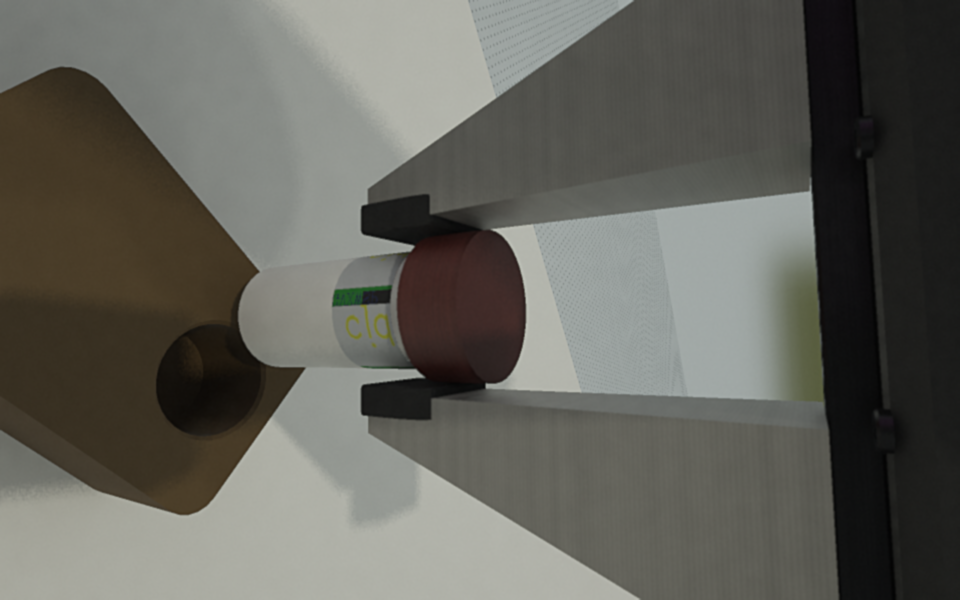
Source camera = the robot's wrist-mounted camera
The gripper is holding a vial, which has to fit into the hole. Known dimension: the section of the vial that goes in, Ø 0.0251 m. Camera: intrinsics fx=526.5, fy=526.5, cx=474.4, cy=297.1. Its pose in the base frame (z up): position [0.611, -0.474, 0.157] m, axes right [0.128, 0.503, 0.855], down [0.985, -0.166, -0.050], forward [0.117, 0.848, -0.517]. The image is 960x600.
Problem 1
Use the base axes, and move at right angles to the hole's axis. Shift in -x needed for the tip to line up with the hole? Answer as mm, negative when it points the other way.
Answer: -12.4
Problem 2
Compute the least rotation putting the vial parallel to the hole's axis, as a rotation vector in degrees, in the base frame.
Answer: [2, 0, 0]
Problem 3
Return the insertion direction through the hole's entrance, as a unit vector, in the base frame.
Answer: [0.00, 0.00, -1.00]
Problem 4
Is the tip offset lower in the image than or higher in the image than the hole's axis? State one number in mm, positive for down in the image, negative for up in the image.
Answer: -15.4
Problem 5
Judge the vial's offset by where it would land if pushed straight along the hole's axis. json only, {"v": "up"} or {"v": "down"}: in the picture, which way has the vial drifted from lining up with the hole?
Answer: {"v": "up"}
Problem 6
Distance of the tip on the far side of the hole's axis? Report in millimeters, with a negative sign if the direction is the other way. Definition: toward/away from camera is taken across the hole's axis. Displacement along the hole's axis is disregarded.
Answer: 10.5
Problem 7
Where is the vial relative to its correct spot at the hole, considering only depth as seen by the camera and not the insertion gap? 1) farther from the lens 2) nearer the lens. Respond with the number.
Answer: 1
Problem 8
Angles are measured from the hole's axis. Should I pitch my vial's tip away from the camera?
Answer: Yes.
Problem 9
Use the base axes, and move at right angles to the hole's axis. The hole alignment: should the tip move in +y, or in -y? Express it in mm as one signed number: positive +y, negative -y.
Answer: -14.0
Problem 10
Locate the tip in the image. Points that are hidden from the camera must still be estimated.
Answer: (279, 316)
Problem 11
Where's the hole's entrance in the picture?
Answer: (215, 379)
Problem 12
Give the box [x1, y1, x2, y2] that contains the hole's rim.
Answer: [158, 324, 263, 436]
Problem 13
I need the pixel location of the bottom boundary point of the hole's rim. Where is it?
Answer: (212, 436)
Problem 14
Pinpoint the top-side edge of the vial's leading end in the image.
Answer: (280, 272)
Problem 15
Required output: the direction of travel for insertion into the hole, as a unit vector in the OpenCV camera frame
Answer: [-0.85, 0.05, 0.52]
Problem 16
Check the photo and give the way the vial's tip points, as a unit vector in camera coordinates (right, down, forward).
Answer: [-0.87, 0.05, 0.49]
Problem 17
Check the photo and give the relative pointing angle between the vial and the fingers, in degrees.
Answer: 3°
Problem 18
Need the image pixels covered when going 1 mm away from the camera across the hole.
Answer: 3.9
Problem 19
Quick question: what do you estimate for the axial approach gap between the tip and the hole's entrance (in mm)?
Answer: 9.4 mm
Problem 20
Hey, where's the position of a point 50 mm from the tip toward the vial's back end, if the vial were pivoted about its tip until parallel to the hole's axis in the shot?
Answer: (442, 308)
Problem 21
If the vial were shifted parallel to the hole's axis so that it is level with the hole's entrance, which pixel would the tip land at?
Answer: (255, 317)
